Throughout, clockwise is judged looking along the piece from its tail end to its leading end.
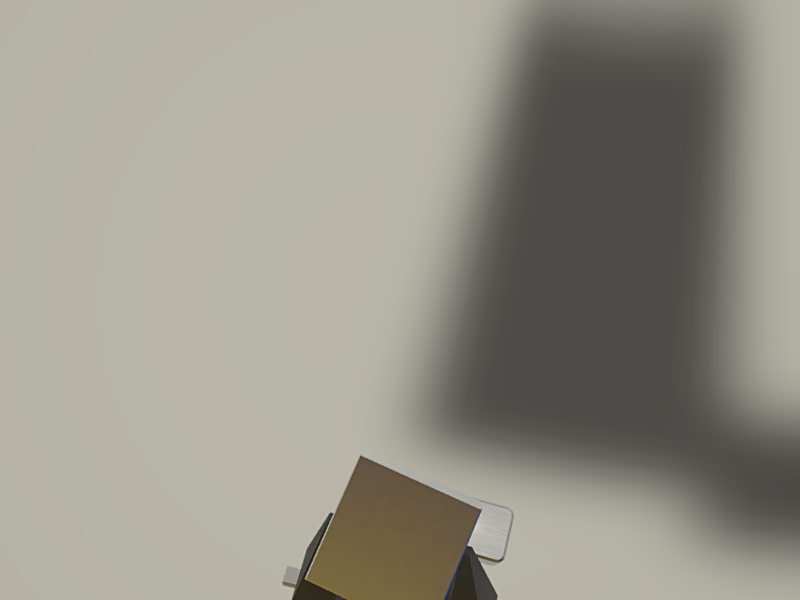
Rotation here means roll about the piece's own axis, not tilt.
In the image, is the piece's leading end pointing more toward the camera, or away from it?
Toward
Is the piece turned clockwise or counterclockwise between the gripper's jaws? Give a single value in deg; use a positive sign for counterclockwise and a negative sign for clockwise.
11
